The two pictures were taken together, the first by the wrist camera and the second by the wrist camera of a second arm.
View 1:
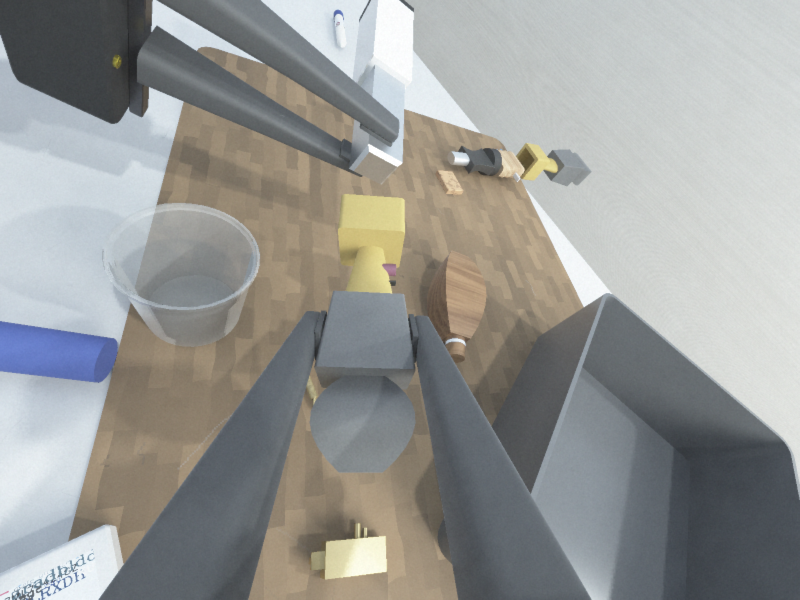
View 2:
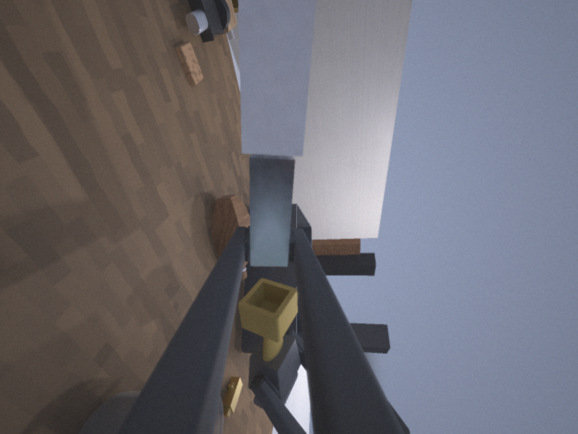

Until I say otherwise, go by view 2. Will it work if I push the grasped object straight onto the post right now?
No. Swing the grasped object's back end 5° left, pivoting on its leading end. Turn it 29° clockwise, as seen from its back end. Then guide it straight on.

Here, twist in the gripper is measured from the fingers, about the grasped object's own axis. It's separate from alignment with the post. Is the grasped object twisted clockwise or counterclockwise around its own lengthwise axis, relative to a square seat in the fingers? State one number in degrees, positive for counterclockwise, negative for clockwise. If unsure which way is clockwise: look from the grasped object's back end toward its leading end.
0
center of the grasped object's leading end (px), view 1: (372, 217)
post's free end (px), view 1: (375, 168)
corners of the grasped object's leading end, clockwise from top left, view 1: (341, 193), (405, 197), (398, 237), (343, 234)
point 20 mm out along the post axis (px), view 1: (373, 199)
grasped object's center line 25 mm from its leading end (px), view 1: (370, 258)
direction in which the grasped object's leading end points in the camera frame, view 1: [0.00, -0.88, 0.48]
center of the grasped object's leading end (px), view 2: (268, 296)
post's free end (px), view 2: (269, 257)
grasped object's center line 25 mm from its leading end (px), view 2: (270, 323)
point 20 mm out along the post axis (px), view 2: (268, 283)
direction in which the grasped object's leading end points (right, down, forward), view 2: [-0.04, -0.90, -0.43]
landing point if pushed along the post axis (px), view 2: (269, 257)
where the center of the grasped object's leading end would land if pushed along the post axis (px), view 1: (375, 168)
